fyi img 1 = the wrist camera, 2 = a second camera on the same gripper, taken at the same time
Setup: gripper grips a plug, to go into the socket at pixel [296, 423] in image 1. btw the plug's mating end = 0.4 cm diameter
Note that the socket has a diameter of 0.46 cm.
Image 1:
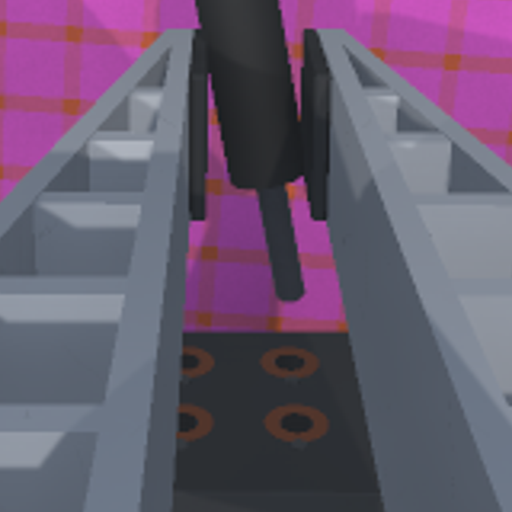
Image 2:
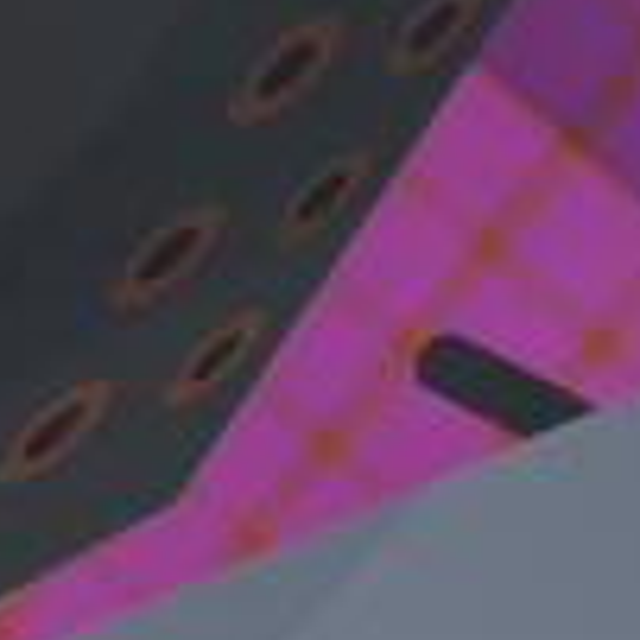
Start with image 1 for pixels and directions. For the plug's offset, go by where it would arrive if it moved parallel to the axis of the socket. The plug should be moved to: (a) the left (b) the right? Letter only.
b
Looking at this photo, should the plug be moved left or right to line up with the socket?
It should be moved right.
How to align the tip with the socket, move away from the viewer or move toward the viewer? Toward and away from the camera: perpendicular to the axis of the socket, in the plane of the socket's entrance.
Toward
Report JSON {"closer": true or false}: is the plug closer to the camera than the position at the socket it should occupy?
{"closer": false}
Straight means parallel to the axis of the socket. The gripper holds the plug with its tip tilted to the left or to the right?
The tip is tilted to the right.
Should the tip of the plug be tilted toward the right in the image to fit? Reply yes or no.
no
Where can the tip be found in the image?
[291, 297]
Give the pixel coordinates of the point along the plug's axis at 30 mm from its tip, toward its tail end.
[252, 86]
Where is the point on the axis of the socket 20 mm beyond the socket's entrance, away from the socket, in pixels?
[300, 284]
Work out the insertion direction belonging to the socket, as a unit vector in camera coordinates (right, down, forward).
[-0.01, 0.96, 0.27]
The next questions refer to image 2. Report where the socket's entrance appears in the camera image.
[167, 254]
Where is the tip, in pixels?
[428, 354]
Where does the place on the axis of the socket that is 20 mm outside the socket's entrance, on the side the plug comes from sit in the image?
[427, 452]
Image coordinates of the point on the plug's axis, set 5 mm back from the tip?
[496, 389]
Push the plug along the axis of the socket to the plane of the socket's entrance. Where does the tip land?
[250, 218]
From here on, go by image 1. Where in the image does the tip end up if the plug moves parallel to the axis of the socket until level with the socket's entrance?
[289, 392]
